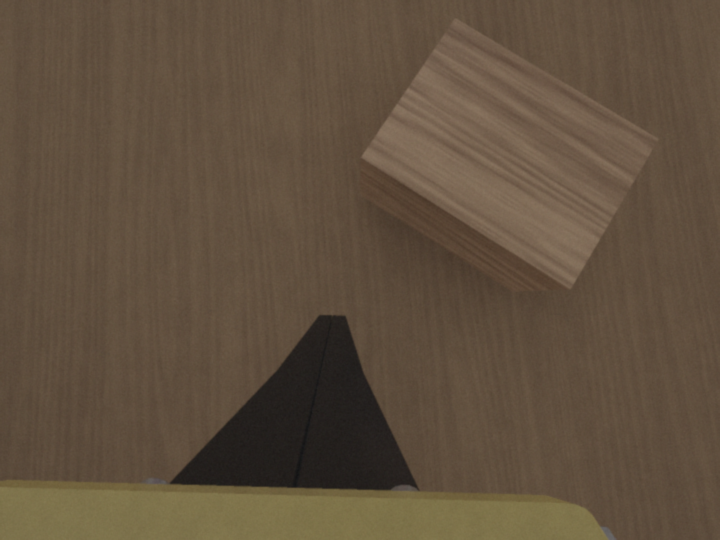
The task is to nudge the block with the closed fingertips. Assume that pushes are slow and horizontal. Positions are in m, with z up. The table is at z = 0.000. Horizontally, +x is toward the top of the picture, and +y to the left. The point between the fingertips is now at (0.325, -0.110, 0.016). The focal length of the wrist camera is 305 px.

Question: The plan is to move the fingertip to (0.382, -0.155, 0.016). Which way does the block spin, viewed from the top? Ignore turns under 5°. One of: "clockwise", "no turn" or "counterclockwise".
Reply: clockwise
